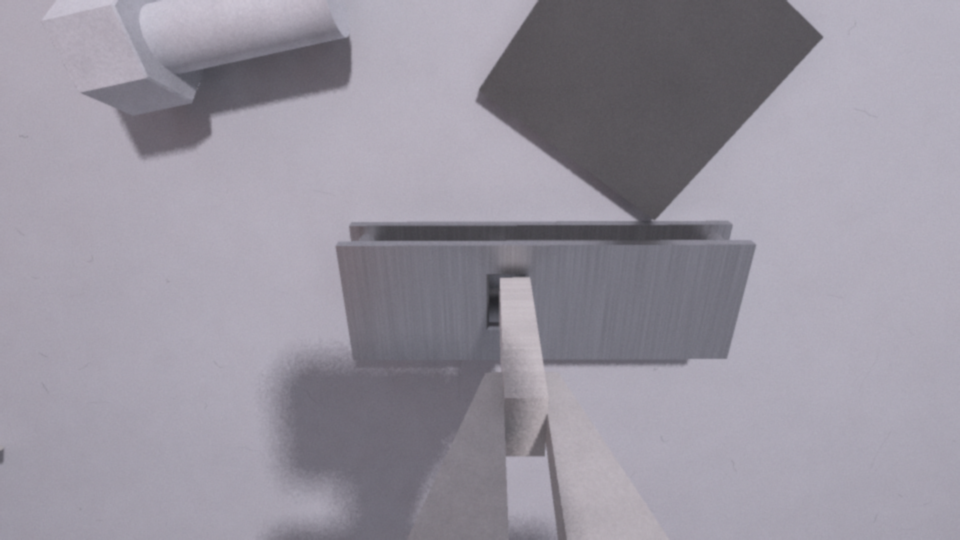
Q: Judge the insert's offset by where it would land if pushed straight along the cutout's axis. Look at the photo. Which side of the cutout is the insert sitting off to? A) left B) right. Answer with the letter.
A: B
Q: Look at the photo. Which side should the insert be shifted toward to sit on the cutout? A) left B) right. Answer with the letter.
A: A
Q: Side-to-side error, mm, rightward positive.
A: 2 mm
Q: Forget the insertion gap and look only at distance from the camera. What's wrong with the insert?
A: Too close to the camera.
